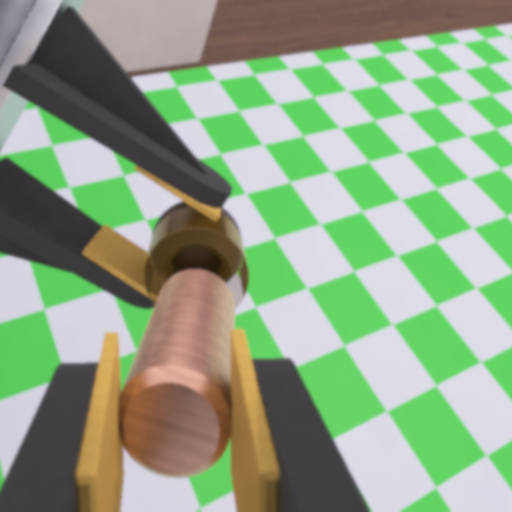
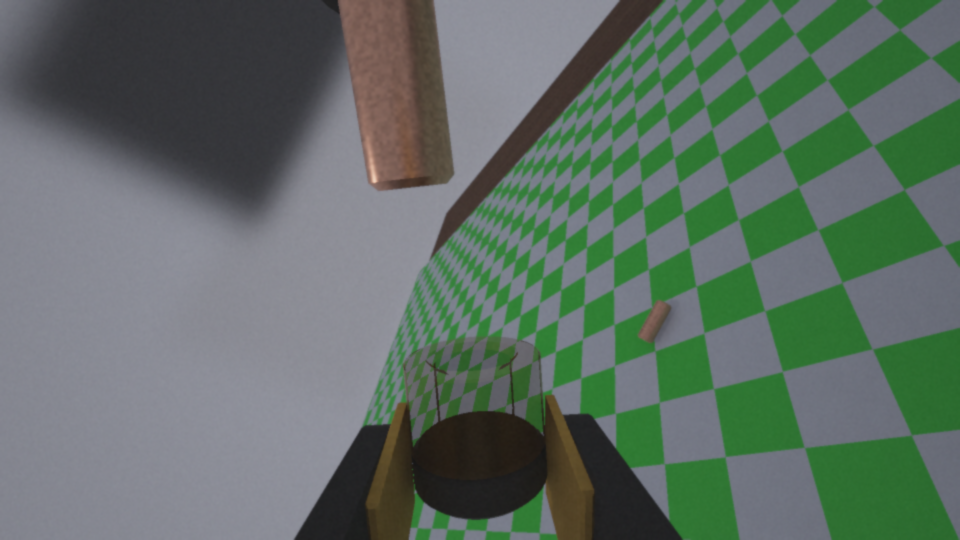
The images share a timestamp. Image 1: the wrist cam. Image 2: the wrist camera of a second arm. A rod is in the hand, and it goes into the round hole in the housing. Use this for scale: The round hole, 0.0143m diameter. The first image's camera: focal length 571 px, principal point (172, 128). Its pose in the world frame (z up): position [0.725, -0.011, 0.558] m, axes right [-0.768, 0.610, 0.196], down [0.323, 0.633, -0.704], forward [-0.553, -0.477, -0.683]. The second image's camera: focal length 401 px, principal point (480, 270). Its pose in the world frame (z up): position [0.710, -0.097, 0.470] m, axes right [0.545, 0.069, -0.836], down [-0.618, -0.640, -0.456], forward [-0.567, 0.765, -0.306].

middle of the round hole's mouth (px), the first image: (196, 277)
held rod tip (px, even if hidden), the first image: (196, 304)
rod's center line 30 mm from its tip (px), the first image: (178, 391)
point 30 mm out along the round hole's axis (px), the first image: (195, 346)
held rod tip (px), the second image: (413, 187)
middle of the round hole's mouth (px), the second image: (471, 354)
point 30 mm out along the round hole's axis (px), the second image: (459, 189)
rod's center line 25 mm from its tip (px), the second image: (389, 19)
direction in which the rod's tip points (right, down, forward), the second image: [0.11, 0.97, 0.22]
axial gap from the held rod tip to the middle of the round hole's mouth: 30.4 mm
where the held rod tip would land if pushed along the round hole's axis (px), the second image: (428, 366)
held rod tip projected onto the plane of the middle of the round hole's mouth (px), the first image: (197, 243)

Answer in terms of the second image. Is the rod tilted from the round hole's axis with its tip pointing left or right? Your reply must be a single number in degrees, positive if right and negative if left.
3

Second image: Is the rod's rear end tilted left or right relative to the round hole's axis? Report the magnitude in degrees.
left, 3°

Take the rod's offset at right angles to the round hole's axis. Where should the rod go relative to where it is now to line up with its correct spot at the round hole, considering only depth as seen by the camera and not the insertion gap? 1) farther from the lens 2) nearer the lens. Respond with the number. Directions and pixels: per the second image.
1

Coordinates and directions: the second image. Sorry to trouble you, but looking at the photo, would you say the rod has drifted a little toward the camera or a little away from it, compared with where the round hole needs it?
toward

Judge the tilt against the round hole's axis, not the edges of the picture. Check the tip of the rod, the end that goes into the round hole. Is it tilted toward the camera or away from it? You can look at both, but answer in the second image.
Away from it

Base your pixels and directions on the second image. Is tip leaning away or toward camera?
away
